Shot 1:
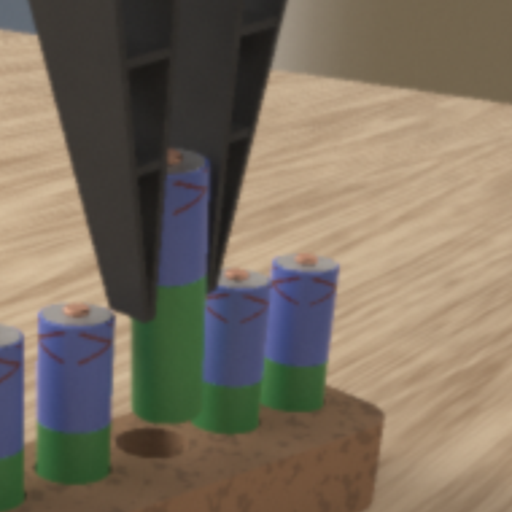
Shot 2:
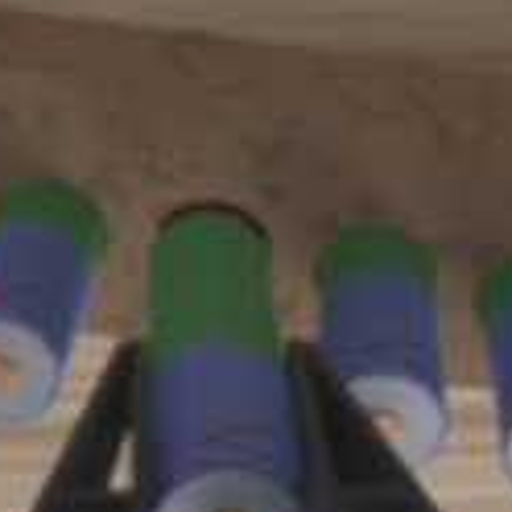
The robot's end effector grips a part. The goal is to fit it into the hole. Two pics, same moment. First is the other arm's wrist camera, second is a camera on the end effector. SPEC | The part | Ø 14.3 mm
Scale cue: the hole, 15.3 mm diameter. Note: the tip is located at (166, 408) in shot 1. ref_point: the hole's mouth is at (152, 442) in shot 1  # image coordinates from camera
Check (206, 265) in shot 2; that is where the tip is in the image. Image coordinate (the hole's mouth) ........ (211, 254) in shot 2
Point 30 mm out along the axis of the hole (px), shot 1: (160, 300)
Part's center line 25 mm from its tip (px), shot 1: (167, 292)
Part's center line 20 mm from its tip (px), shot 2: (214, 353)
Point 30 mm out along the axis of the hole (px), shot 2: (188, 393)
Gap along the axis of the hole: 0.87 cm
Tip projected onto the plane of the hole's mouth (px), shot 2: (212, 230)
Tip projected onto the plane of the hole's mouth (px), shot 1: (164, 448)
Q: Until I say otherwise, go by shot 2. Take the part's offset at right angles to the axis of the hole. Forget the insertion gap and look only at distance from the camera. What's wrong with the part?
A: Too close to the camera.
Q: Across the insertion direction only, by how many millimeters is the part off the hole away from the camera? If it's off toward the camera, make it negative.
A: -3.4 mm
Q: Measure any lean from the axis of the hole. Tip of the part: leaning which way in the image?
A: Left
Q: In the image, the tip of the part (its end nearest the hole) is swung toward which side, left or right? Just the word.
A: left
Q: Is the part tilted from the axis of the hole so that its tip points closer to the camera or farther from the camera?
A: Farther
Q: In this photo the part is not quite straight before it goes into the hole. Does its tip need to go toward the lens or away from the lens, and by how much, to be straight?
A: Toward the lens, 3°
